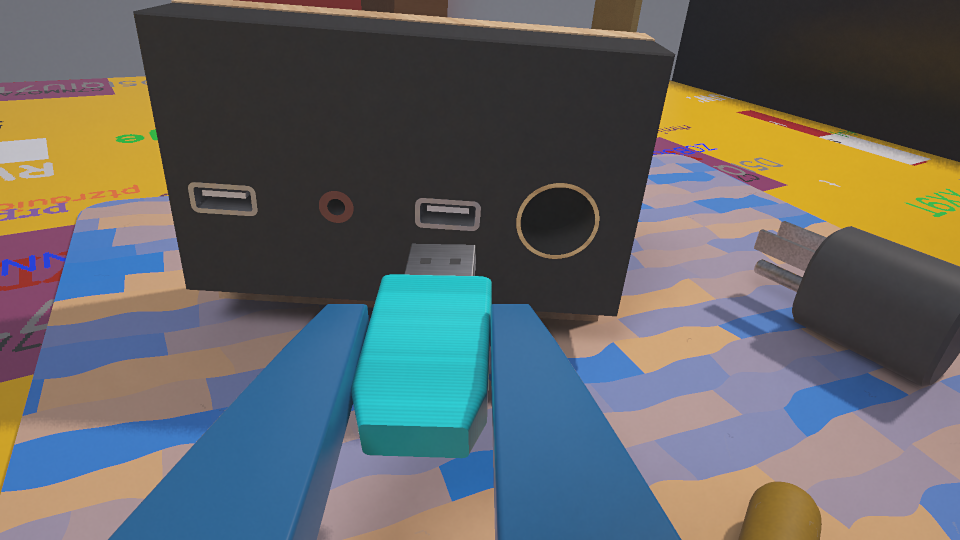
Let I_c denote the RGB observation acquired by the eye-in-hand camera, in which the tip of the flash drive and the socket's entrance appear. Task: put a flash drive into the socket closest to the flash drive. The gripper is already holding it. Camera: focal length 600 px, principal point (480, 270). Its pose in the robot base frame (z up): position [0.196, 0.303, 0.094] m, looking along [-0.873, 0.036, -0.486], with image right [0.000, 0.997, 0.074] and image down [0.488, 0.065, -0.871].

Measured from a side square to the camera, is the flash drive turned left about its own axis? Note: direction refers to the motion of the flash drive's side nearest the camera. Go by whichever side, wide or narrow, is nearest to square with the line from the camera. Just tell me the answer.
Yes
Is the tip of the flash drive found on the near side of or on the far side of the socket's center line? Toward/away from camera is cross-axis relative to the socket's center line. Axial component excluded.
Near side
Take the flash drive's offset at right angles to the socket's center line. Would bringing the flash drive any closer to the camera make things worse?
Yes
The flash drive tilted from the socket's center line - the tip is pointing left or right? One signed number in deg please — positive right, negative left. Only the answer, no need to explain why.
+1
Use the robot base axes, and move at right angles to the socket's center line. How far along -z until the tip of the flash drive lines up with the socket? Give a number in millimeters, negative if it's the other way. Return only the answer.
+3.5
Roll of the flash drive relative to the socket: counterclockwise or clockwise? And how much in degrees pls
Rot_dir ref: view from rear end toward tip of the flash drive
4 deg counterclockwise
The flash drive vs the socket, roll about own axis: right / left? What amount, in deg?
4 deg left
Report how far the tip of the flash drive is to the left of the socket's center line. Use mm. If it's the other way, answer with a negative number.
-0.1
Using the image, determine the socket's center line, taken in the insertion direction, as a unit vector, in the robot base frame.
[-1.00, 0.00, 0.00]
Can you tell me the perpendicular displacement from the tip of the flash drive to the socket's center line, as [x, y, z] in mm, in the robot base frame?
[0.0, -0.3, -3.5]
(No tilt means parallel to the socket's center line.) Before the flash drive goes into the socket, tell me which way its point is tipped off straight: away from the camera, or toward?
Toward
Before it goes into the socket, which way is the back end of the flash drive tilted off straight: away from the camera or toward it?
The back end is tilted 7° away from the camera.
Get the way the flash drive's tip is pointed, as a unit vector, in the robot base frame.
[-0.99, 0.03, 0.12]
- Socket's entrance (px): (447, 214)
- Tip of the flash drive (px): (443, 253)
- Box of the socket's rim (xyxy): [419, 202, 476, 226]
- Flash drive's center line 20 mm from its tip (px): (432, 323)
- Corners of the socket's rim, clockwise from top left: (420, 202), (476, 206), (474, 226), (419, 222)
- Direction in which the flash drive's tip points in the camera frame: [0.04, -0.59, 0.81]
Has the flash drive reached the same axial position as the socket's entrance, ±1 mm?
No
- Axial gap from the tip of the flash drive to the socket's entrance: 25.6 mm
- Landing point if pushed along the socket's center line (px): (449, 200)
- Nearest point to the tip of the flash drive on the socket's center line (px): (441, 269)
